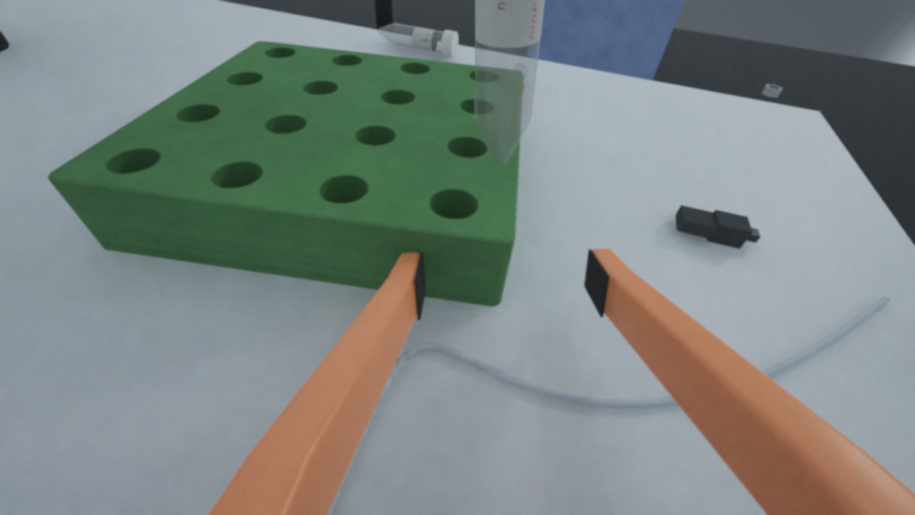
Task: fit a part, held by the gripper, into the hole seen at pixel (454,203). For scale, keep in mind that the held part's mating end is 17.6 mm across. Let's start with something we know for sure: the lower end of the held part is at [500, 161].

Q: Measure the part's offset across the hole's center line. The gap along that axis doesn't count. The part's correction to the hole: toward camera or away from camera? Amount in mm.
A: Away from camera, 4.9 mm.

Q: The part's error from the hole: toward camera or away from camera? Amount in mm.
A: Toward camera, 4.9 mm.

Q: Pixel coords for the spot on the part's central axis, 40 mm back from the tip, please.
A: [507, 31]

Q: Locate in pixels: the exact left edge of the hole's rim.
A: [429, 200]

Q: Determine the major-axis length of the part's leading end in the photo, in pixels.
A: 13 px

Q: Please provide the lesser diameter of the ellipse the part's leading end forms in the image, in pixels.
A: 7 px

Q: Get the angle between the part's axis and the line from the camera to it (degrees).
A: 58.9°

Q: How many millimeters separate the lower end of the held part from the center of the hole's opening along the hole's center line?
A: 23.7 mm

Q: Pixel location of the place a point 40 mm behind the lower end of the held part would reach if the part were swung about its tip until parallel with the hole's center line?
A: [520, 32]

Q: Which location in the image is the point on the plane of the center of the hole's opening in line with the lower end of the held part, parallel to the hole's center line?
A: [491, 215]

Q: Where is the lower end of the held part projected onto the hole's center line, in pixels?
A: [457, 149]

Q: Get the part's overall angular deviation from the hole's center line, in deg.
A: 5.0°
